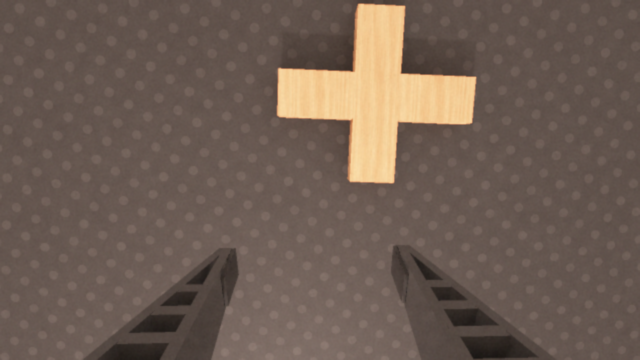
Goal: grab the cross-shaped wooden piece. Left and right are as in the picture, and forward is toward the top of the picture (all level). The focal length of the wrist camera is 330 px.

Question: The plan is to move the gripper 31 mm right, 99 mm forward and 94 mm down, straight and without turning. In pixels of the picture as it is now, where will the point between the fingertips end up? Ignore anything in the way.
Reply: [363, 56]

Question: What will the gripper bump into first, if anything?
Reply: The cross-shaped wooden piece

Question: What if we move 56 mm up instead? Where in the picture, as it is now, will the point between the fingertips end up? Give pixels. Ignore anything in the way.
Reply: [316, 353]

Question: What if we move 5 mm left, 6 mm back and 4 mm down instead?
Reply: [301, 272]

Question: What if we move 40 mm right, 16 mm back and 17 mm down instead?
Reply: [406, 279]

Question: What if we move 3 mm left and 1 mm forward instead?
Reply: [305, 257]

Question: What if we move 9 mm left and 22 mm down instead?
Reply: [294, 243]

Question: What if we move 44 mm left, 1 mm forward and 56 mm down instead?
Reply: [233, 223]

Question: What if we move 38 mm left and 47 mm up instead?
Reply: [154, 331]
